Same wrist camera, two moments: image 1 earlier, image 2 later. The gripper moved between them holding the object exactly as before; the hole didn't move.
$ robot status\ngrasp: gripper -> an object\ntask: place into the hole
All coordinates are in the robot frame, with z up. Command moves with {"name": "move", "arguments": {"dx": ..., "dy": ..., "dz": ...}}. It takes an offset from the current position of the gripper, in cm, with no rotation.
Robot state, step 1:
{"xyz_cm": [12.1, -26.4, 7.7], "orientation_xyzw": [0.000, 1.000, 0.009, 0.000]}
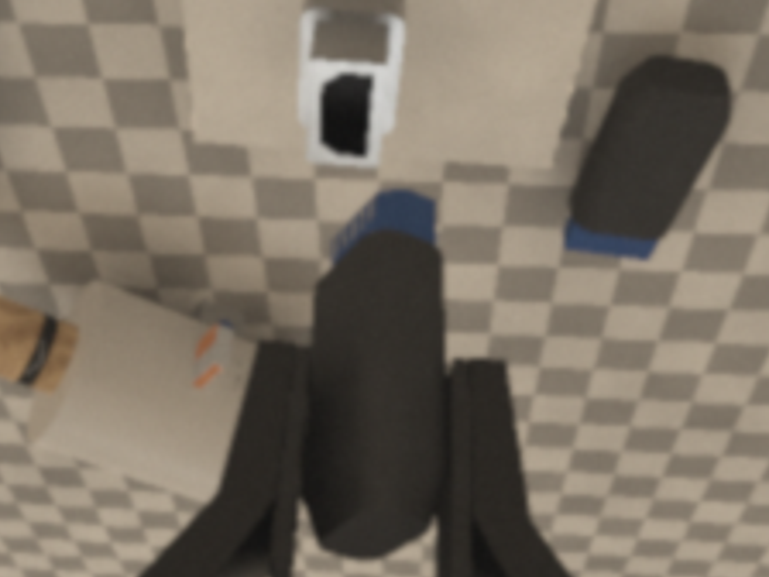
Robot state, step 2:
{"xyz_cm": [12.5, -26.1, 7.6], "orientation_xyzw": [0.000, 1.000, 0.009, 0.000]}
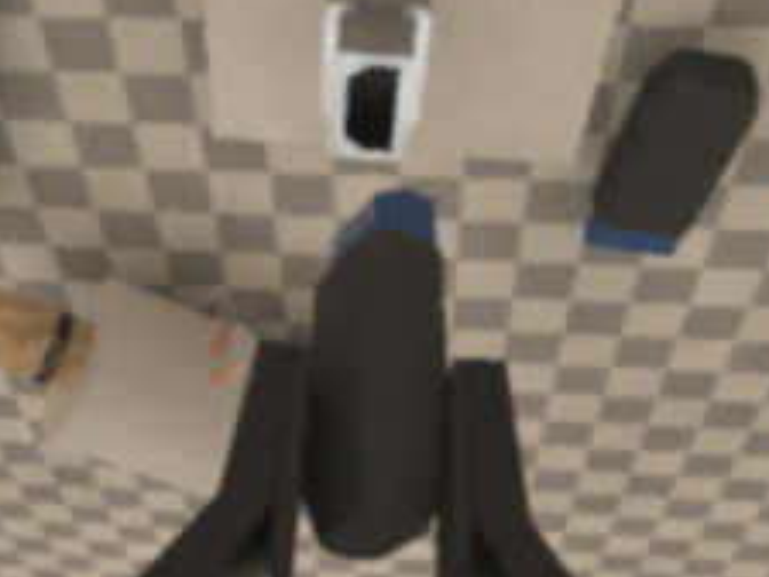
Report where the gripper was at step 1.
[12.1, -26.4, 7.7]

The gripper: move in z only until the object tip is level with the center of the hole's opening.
{"name": "move", "arguments": {"dx": 0.0, "dy": 0.0, "dz": -2.2}}
